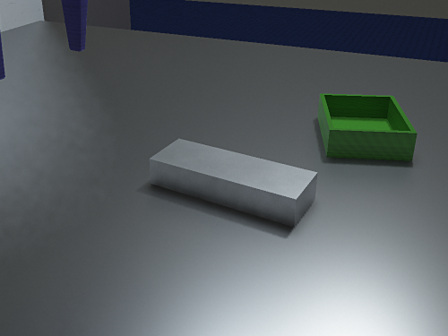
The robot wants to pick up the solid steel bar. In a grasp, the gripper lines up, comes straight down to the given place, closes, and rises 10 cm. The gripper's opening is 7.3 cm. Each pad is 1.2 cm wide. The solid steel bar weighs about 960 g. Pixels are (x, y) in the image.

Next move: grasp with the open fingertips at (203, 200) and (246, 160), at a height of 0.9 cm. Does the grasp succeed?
Yes.
